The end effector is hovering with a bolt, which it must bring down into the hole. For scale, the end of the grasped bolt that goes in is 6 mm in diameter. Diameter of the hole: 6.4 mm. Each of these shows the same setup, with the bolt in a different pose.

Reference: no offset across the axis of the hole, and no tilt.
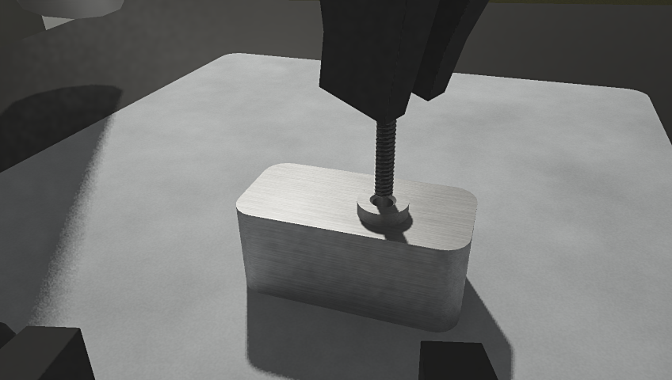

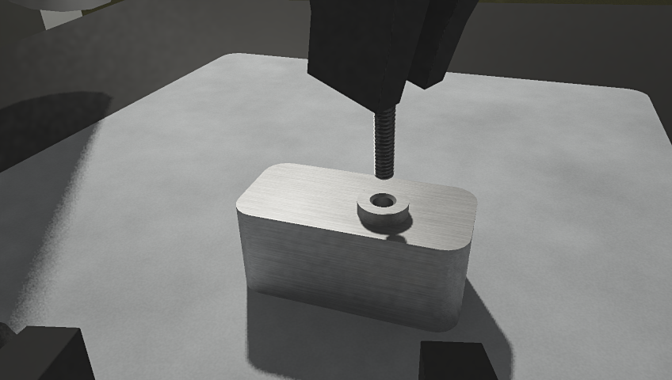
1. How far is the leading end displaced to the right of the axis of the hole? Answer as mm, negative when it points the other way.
0
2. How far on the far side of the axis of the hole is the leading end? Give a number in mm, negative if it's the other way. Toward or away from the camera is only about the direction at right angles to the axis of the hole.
0
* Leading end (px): (384, 174)
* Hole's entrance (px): (383, 200)
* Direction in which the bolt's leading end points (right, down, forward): [0.06, 0.74, 0.67]

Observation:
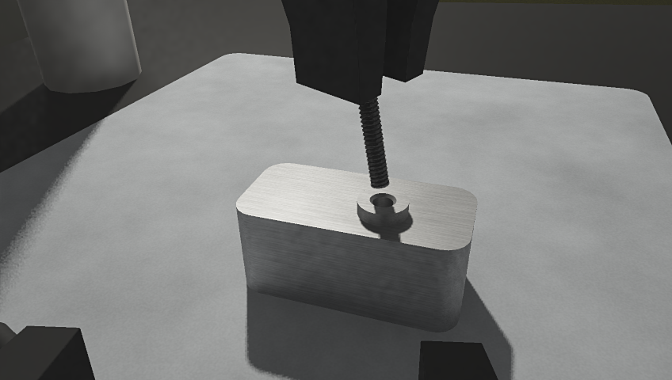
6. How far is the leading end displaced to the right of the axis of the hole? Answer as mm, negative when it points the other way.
-1
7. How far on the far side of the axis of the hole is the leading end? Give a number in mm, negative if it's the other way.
+1
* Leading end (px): (380, 184)
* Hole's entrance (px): (383, 200)
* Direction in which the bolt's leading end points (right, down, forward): [0.17, 0.90, 0.40]

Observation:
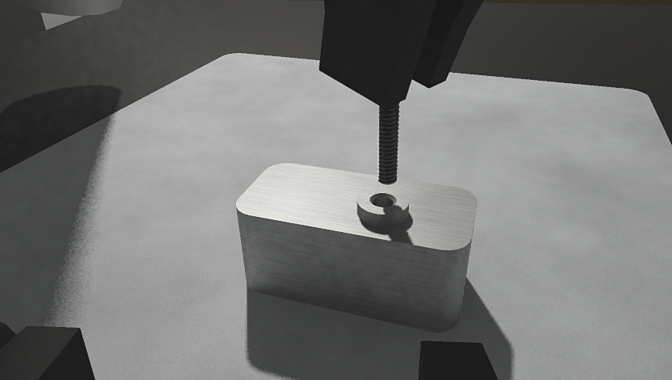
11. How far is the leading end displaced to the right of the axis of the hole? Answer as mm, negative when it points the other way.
+1
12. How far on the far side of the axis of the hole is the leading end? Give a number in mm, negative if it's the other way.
+1
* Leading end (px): (387, 180)
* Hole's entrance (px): (383, 200)
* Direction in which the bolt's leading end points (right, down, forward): [0.04, 0.84, 0.54]

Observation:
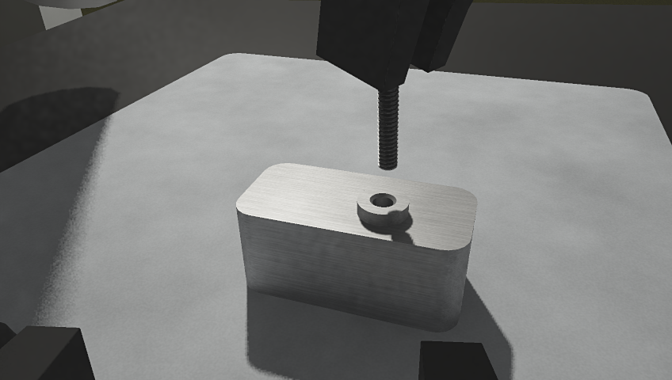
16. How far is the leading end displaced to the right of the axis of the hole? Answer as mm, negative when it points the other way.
+1
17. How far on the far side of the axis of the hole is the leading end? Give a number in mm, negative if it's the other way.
+3
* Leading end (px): (387, 165)
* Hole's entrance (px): (383, 200)
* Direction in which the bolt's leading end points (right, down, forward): [0.05, 0.82, 0.56]

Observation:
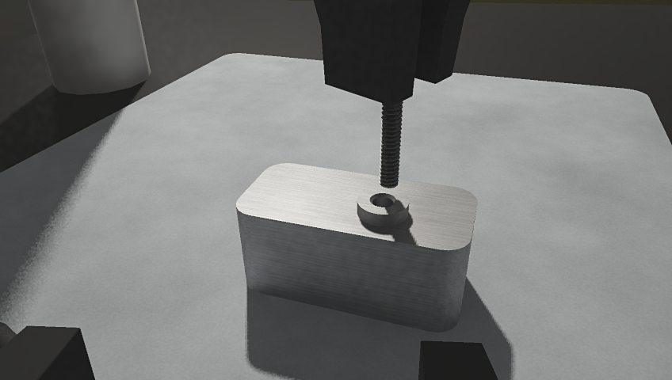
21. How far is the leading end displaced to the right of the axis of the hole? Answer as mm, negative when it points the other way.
+2
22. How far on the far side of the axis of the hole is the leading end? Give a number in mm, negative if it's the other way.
+3
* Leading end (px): (388, 183)
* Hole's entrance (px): (383, 200)
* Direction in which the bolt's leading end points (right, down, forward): [0.01, 0.86, 0.51]

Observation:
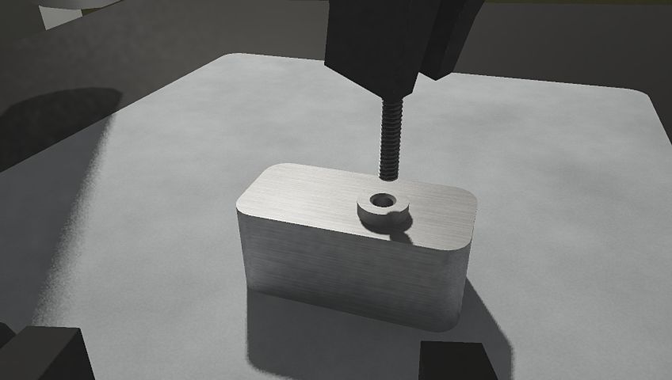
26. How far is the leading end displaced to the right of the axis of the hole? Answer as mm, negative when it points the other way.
+1
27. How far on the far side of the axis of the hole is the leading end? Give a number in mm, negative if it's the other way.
0
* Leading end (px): (388, 177)
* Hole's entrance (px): (383, 200)
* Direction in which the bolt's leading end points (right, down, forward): [0.01, 0.85, 0.52]

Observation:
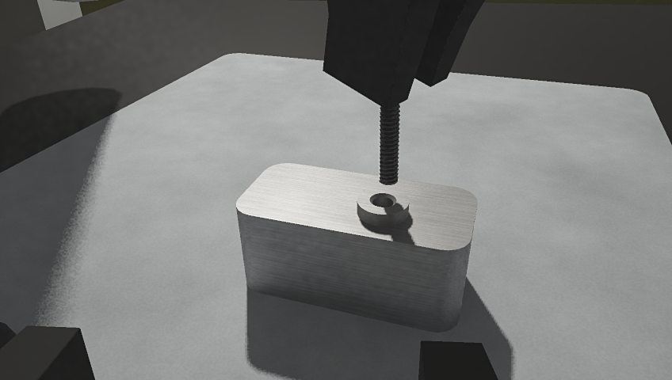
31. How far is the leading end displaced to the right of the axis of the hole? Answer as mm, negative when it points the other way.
+1
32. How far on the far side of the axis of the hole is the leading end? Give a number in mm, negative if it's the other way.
+2
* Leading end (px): (388, 181)
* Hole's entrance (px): (383, 200)
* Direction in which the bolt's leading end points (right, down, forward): [0.04, 0.87, 0.49]
